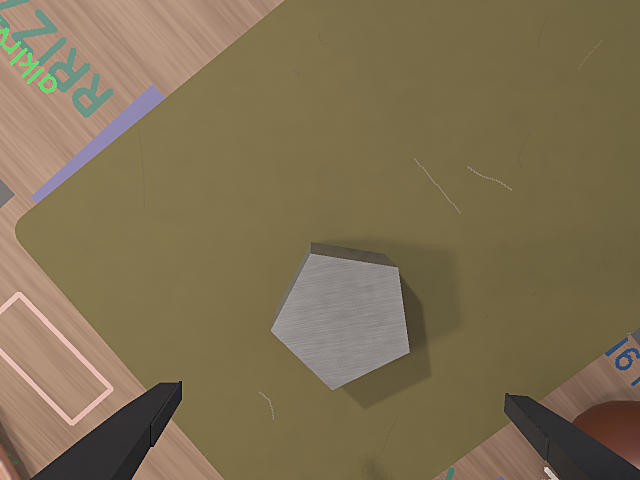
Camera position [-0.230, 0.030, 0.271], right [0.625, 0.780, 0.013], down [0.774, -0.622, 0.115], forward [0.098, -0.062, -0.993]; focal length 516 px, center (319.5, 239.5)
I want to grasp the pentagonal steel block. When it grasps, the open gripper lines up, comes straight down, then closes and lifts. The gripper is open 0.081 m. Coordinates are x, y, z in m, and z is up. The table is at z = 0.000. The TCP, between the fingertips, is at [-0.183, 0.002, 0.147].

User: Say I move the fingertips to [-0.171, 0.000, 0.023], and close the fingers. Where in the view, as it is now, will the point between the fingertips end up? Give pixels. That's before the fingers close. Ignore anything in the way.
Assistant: [342, 312]

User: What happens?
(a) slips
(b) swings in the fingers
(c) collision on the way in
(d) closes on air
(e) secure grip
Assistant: e
